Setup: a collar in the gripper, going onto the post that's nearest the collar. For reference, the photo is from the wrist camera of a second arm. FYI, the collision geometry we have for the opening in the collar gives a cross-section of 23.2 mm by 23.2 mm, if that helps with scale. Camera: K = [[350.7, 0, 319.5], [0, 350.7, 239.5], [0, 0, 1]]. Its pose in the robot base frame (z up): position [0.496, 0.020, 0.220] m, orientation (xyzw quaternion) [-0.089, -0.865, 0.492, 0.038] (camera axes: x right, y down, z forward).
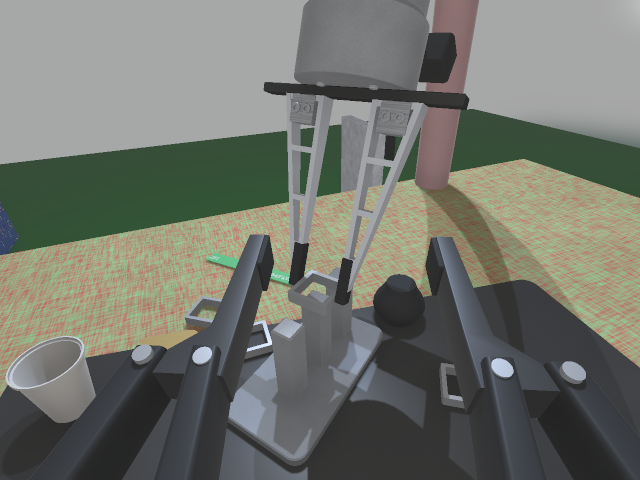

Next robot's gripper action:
It's lined up and straight, so push it straight on.
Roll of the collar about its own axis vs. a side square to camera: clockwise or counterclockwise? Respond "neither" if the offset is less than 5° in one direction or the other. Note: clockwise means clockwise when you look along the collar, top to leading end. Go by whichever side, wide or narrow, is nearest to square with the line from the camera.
clockwise
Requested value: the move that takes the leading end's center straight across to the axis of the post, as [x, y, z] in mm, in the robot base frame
[1.5, 1.4, 0.0]
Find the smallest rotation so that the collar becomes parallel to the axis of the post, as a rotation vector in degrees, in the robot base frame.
[0, 0, 0]
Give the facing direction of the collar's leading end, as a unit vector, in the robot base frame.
[0.00, 0.01, -1.00]
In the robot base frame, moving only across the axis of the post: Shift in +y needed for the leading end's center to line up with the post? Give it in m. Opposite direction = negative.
+0.0014
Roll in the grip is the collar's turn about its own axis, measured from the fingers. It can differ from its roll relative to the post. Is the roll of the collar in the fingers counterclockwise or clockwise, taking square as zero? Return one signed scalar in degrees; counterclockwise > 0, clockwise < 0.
+1
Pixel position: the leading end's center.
[318, 296]
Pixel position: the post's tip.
[316, 298]
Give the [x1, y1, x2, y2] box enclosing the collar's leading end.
[287, 278, 347, 316]
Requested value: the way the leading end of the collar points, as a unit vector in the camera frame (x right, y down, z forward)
[0.02, 0.86, 0.51]
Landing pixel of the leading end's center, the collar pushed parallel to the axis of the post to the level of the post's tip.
[318, 296]
